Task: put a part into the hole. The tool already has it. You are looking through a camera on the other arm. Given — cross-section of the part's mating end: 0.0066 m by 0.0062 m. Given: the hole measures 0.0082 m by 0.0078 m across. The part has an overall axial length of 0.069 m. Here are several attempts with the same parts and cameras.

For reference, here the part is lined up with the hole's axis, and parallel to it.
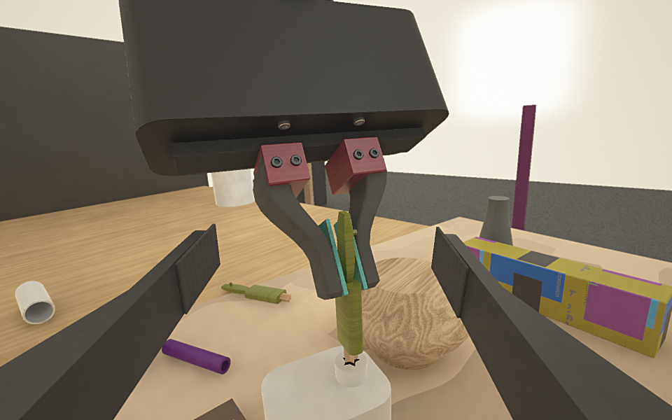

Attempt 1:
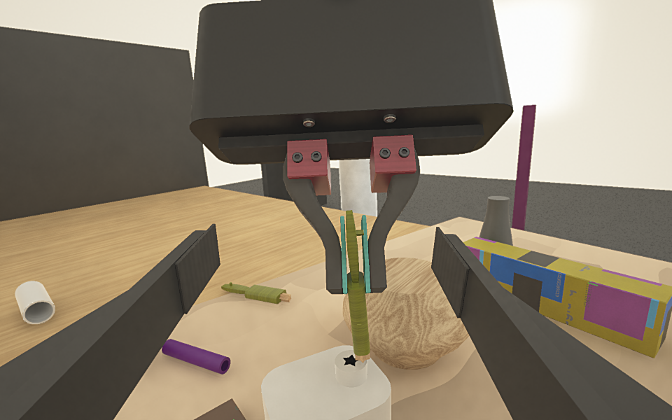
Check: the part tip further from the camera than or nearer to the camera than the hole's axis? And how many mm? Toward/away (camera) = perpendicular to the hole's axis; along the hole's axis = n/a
Nearer, 0.5 mm
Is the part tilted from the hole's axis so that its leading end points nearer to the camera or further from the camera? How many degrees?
Further, 1°
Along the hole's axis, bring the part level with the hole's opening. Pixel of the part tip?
[362, 361]

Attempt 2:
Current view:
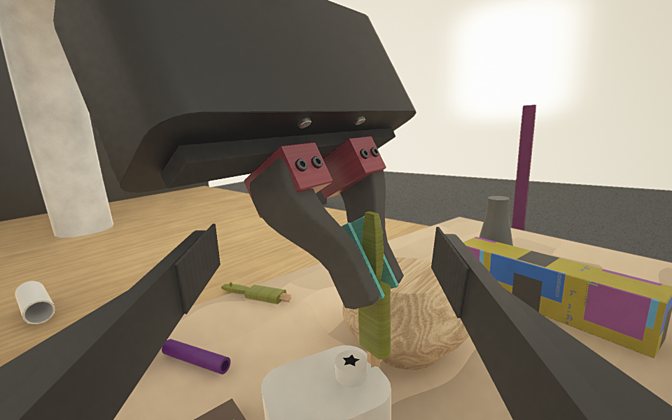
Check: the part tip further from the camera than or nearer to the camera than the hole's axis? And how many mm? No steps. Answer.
Nearer, 3.5 mm
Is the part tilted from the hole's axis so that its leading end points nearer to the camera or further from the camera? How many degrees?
0°
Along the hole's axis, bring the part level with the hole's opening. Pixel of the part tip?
[374, 365]

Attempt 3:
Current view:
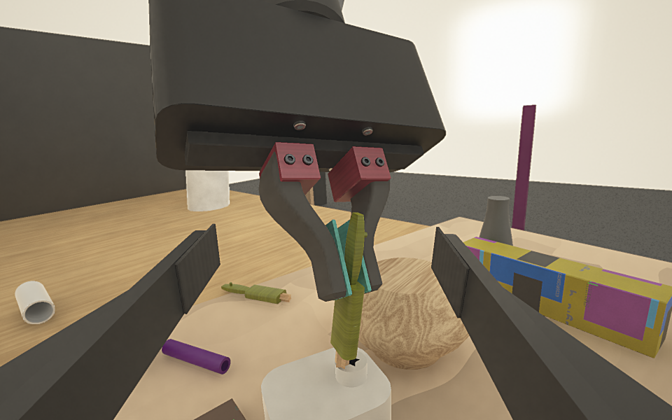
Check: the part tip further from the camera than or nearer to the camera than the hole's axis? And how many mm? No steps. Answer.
Nearer, 3.2 mm
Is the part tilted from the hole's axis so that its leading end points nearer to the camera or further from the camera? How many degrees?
Nearer, 4°
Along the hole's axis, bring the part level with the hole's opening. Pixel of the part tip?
[341, 365]
